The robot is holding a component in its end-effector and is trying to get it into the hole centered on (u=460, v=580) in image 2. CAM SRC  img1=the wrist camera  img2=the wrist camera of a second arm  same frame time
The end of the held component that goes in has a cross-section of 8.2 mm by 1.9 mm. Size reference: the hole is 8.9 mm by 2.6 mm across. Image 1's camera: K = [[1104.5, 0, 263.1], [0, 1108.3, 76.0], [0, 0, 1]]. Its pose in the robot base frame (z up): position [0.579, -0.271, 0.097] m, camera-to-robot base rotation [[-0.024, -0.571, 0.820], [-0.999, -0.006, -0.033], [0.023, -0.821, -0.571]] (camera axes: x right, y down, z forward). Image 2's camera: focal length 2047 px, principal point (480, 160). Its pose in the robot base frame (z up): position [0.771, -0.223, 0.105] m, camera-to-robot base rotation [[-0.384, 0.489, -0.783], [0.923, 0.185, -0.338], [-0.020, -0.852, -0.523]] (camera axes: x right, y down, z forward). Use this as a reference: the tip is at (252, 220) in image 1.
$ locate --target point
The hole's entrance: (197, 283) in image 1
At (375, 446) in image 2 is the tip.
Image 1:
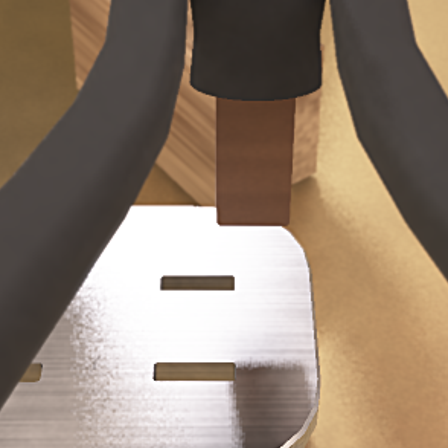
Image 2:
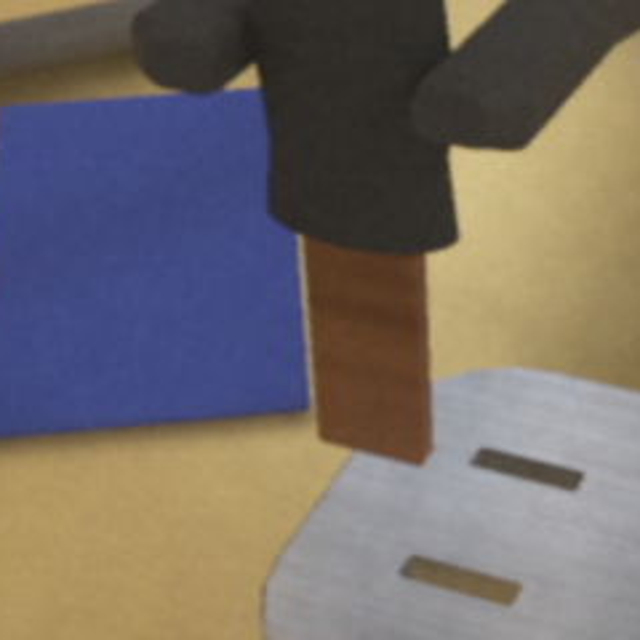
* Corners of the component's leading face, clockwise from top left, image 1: (218, 215), (287, 215), (287, 226), (217, 226)
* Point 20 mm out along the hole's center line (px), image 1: (195, 149)
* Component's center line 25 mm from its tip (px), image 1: (257, 31)
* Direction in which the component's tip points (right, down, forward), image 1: [-0.02, 0.82, 0.57]
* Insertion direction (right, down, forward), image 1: [-0.02, 0.82, 0.57]
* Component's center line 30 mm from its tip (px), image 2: (353, 73)
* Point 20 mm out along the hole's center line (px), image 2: (452, 356)
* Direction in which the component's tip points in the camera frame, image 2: [0.02, 0.85, 0.52]
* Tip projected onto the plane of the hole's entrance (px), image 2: (382, 555)
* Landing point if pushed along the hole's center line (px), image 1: (251, 285)
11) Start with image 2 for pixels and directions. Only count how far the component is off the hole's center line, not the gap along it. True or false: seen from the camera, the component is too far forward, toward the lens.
False
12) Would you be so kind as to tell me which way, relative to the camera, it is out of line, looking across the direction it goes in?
Away from the camera
